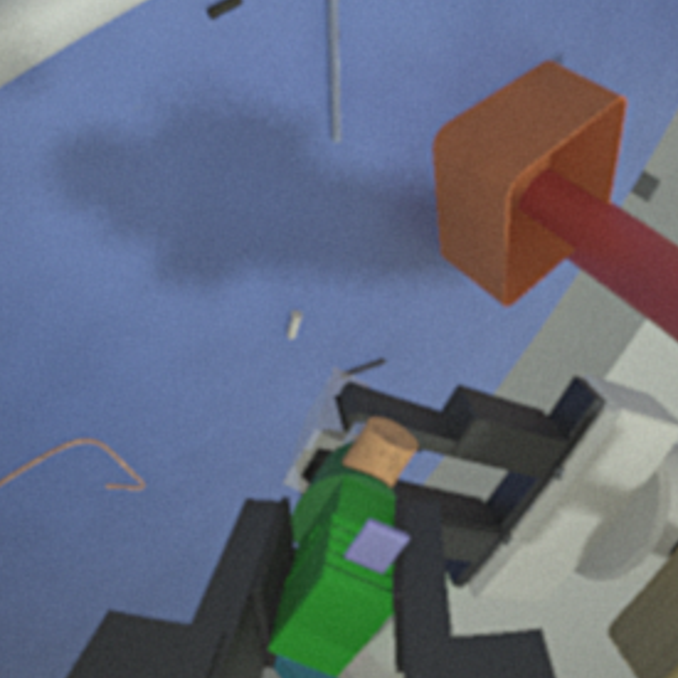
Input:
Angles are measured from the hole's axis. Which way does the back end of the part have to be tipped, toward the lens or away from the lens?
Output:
Away from the lens
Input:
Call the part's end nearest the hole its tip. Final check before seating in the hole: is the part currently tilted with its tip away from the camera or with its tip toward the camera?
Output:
It is tilted with its tip 5° away from the camera.
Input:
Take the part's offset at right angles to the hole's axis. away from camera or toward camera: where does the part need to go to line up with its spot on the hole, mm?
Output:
away from camera, 27 mm
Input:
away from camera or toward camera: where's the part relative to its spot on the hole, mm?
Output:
toward camera, 27 mm
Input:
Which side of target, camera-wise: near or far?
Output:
Near.
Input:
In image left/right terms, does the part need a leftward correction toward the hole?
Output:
Yes
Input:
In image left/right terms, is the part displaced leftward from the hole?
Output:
No
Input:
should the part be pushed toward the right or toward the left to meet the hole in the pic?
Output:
toward the left
